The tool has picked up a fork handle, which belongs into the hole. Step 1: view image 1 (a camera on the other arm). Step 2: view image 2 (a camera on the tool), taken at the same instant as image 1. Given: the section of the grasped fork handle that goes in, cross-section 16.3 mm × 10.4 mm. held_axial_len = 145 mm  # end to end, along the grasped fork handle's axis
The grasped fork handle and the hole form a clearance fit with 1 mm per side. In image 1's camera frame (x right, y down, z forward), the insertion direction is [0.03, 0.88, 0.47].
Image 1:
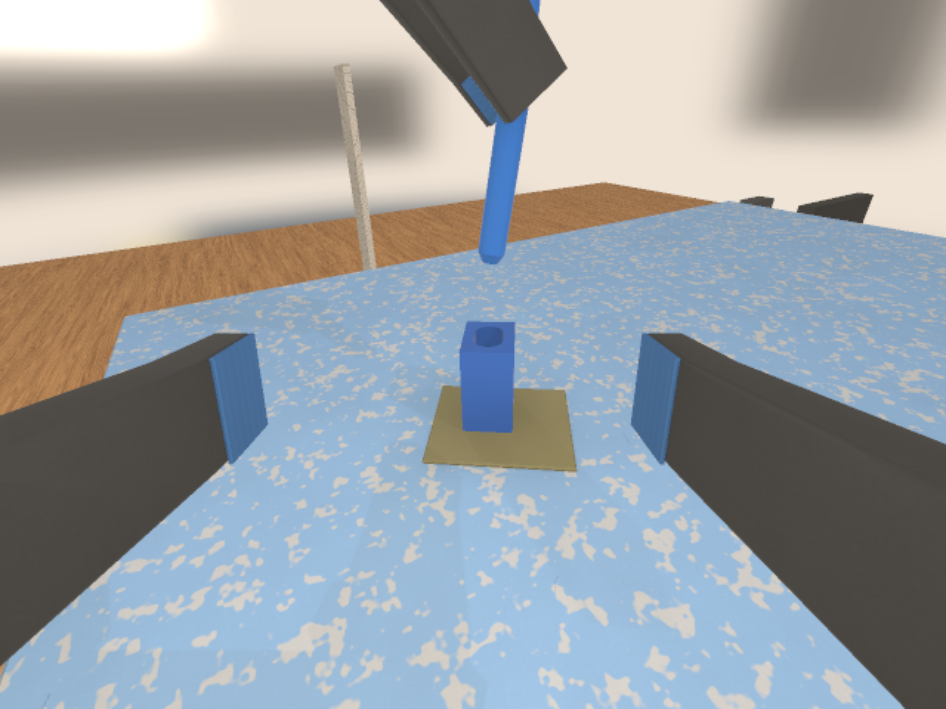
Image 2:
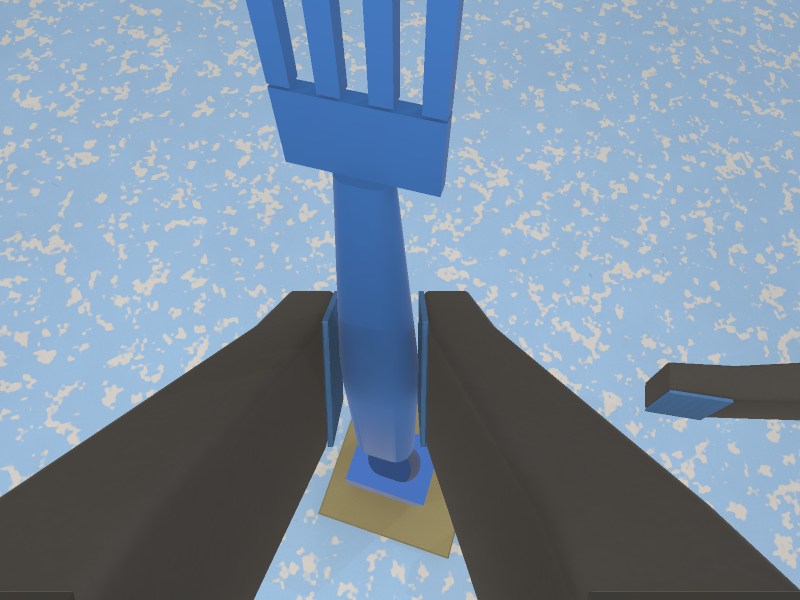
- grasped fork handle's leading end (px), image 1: [490, 261]
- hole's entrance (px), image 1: [488, 336]
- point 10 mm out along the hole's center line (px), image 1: [488, 314]
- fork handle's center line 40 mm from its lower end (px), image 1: [506, 151]
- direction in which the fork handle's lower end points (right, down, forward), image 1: [-0.13, 0.92, 0.37]
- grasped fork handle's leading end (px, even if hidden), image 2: [385, 444]
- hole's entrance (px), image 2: [394, 460]
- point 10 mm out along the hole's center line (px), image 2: [396, 457]
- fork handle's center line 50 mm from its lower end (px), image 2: [380, 374]
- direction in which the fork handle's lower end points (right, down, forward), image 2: [0.00, 0.52, 0.85]
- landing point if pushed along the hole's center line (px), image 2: [381, 454]
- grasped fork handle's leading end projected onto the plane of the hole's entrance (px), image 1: [490, 330]
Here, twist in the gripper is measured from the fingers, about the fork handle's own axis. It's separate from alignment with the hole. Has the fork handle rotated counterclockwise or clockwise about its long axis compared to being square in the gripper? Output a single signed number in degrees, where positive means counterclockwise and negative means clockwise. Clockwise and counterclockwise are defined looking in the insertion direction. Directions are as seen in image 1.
-17
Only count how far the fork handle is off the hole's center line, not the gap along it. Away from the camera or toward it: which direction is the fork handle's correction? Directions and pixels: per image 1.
Toward the camera.
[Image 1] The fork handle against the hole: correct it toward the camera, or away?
toward the camera
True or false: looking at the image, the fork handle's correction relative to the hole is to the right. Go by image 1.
False
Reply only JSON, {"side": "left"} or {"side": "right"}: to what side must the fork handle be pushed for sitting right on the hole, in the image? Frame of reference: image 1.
{"side": "left"}
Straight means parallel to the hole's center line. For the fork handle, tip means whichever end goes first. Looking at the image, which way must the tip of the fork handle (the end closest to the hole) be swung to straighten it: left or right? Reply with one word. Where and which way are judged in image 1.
right
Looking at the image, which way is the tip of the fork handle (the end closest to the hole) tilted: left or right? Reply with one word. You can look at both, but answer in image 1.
left
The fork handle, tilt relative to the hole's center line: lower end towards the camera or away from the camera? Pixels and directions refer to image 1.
towards
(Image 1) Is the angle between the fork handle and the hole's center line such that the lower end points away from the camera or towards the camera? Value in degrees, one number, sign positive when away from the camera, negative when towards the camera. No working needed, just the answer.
-7
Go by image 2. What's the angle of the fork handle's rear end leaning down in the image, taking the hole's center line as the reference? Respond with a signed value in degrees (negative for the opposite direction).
-10
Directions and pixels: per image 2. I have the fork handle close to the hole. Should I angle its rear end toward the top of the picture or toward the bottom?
Bottom
